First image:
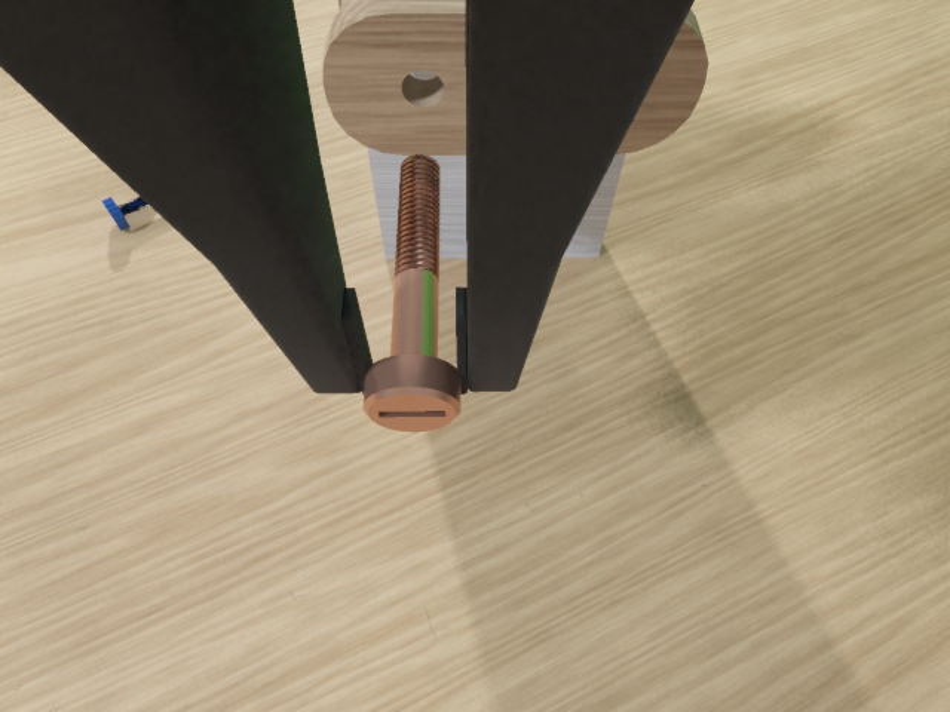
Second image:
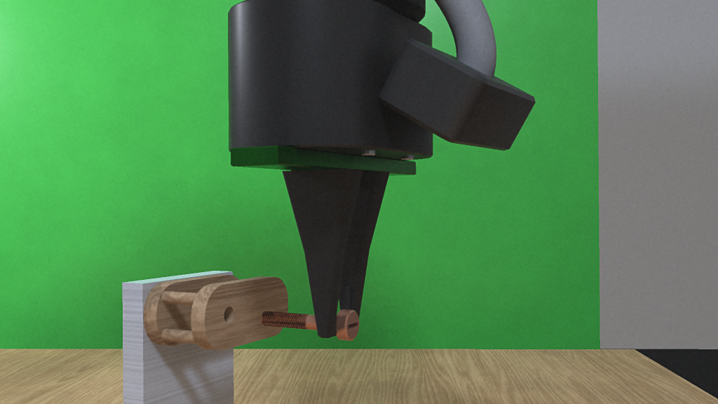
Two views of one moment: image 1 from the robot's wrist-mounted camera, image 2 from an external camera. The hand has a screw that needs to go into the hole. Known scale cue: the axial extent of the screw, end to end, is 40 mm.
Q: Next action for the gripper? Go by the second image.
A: It's lined up and straight, so guide it straight in.
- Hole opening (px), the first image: (422, 89)
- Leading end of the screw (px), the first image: (420, 168)
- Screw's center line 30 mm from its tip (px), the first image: (414, 343)
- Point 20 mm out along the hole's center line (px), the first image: (419, 179)
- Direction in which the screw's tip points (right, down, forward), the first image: [-0.02, -0.86, 0.51]
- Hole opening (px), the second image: (229, 314)
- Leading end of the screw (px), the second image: (264, 318)
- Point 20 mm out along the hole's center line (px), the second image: (270, 317)
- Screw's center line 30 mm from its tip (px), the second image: (330, 323)
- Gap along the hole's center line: 17 mm
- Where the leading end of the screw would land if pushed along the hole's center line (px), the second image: (229, 315)
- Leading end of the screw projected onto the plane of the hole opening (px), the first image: (423, 90)
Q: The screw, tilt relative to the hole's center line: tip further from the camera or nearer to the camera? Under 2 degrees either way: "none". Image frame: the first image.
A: none
